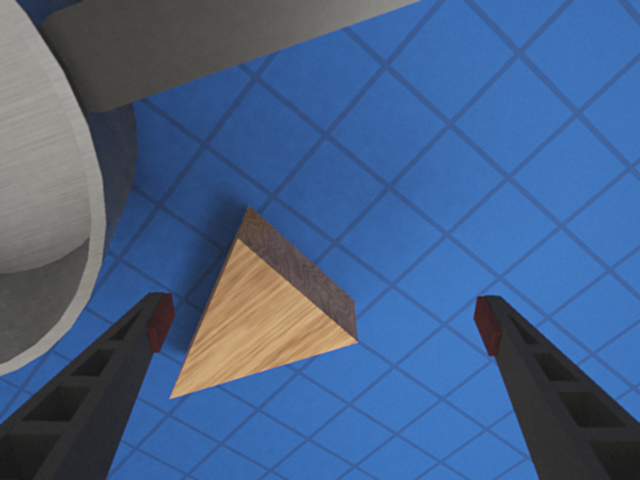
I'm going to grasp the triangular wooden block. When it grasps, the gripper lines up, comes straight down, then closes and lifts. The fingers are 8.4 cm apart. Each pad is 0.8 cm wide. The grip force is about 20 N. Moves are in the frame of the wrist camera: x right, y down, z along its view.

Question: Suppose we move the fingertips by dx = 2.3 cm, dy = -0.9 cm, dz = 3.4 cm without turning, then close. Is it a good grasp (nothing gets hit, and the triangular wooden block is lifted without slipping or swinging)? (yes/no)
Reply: no

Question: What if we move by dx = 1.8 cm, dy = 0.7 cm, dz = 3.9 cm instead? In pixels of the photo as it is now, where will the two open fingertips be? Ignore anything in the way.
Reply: [255, 310] and [492, 313]

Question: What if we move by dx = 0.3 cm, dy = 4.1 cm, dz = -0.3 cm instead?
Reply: [183, 455] and [489, 459]

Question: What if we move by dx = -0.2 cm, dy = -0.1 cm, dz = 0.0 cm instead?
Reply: [168, 299] and [468, 302]

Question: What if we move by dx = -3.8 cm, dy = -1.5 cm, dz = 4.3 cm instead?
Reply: [103, 248] and [335, 250]

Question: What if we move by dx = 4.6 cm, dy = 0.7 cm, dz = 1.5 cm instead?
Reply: [338, 320] and [611, 323]

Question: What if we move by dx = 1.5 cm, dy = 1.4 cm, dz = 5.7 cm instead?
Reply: [253, 322] and [469, 324]
